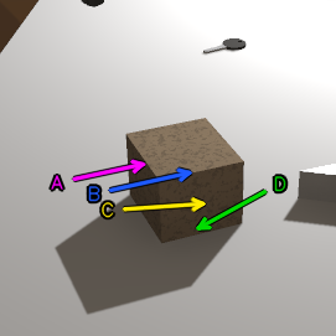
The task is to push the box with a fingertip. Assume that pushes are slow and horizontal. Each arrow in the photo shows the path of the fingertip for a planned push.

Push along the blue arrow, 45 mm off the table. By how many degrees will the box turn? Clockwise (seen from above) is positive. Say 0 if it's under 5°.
-30
